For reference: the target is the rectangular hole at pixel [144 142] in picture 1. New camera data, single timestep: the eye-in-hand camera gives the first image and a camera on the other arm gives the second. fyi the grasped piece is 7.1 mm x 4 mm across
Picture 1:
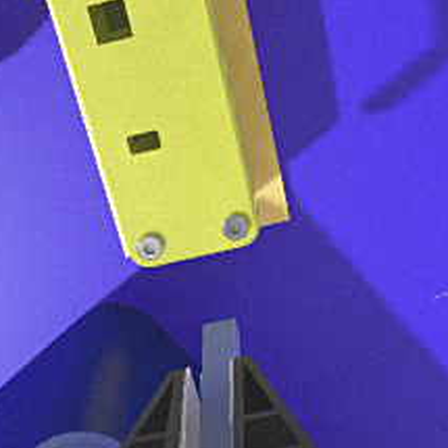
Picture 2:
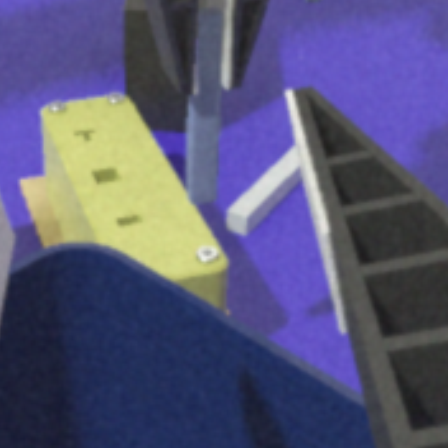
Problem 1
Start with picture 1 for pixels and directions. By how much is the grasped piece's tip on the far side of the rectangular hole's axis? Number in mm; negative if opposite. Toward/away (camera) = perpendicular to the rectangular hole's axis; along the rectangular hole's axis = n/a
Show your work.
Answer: Picture 1: tip at (221, 329), rectangular hole at (144, 142)
Picture 2: tip at (202, 199), rectangular hole at (129, 220)
Let g be the gap along the axis, d the offset away from picture 1's camera, and s the offset to the right in picture 1
s ≈ 21.1 mm
In picture 1 it looks 30.6 mm out along the axis: 0.25 g + 0.95 d - 0.21 s = 30.6
In picture 2 it looks 4.7 mm out along the axis: 0.83 g - 0.56 d - 0.06 s = 4.7
Solving: g = 27.2 mm, d = 29.7 mm
Answer: 29.7
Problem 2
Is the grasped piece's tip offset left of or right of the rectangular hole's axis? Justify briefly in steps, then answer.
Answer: Tip at (221, 329), rectangular hole at (144, 142)
Gap along the axis ≈ 27.4 mm
Pushed straight in, it lands at (220, 279)
Its miss has a component of 91.7 px right
Scale that way ≈ 4.34 px/mm
Offset = 91.7 / 4.34 = 21.1 mm
Answer: right
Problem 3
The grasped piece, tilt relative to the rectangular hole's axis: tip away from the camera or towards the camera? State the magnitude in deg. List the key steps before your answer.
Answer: If it were straight, the grasped piece would be seen about 26° from end-on
It's seen about 26° from end-on
Its tail end leans 26 - 26 = 0°
Answer: 0 degrees
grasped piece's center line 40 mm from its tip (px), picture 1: (221, 431)
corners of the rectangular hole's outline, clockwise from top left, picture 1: (125, 137), (157, 129), (162, 148), (130, 155)
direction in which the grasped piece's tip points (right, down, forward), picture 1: [0.00, -0.49, 0.87]
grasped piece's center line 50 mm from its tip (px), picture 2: (206, 11)
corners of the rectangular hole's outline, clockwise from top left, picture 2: (114, 218), (139, 214), (143, 222), (118, 226)
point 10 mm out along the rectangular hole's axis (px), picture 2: (128, 190)
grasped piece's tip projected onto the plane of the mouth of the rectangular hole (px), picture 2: (200, 288)
